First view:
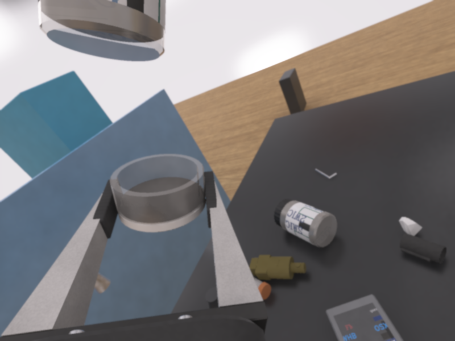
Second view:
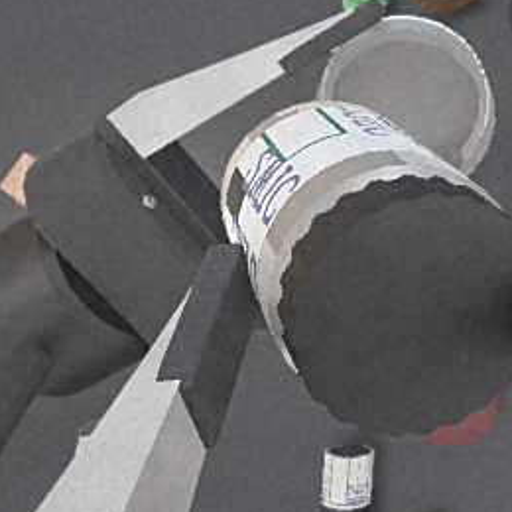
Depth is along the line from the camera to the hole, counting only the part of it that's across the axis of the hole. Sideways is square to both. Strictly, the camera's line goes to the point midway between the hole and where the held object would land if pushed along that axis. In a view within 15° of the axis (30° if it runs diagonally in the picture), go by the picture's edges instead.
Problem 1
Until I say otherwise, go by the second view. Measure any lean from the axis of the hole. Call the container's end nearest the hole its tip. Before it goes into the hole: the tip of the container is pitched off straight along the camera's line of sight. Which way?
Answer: Away from the lens
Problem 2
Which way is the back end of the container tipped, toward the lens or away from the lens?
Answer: Toward the lens
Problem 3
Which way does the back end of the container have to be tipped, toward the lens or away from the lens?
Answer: Away from the lens
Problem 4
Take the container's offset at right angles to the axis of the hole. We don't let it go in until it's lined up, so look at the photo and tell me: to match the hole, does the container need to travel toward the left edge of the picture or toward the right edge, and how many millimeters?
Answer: Toward the right edge, 18.2 mm
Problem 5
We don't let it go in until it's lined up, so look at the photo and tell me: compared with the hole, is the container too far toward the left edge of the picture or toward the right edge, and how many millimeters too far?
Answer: Toward the left edge, 18.2 mm
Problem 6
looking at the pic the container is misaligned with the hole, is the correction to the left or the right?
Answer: to the right
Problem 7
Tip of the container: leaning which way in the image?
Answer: Left
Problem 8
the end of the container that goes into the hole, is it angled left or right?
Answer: left
